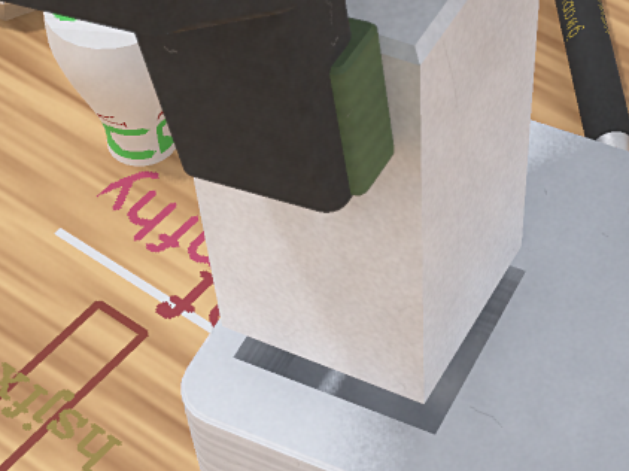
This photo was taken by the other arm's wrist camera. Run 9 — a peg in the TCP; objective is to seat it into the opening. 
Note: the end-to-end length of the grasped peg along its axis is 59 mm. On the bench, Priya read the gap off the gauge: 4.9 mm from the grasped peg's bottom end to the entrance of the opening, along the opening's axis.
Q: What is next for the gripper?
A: Swing the peg's upper end 2° nearer to the camera, pivoting on its tip. Shift the peg 1 mm to the right. Then guide it straight in.

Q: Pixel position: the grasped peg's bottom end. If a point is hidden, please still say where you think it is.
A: [374, 291]

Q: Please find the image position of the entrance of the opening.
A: [381, 313]

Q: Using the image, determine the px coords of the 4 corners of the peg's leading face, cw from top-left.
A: [332, 192], [510, 254], [420, 400], [234, 328]

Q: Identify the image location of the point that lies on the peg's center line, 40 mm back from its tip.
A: [361, 68]

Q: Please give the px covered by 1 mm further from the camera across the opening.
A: 5.3

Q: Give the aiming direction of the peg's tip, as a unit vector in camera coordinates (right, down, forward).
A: [0.04, 0.51, 0.86]

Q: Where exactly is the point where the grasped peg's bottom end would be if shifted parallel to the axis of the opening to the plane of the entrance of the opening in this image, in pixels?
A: [375, 312]
